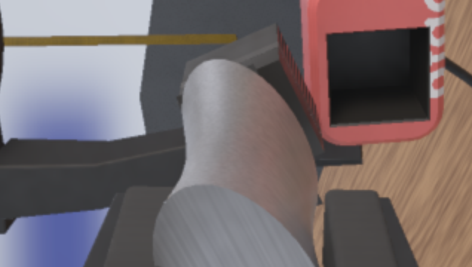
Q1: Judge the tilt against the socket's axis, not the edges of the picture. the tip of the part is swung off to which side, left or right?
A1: right
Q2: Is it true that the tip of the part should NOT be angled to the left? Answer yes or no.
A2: no
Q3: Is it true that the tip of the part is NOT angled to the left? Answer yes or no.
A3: yes
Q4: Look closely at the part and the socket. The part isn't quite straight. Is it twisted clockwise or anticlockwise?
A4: anticlockwise
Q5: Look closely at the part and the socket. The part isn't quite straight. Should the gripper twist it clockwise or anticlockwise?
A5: clockwise
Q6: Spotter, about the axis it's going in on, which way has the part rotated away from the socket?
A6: Counterclockwise
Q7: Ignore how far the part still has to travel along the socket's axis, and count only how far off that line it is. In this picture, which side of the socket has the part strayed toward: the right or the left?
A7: It has strayed toward the left.
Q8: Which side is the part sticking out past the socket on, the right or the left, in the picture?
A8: left
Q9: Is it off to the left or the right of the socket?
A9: left
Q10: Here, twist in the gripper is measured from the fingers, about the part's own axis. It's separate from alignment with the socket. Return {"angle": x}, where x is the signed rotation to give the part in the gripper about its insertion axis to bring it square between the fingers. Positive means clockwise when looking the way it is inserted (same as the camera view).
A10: {"angle": 26}
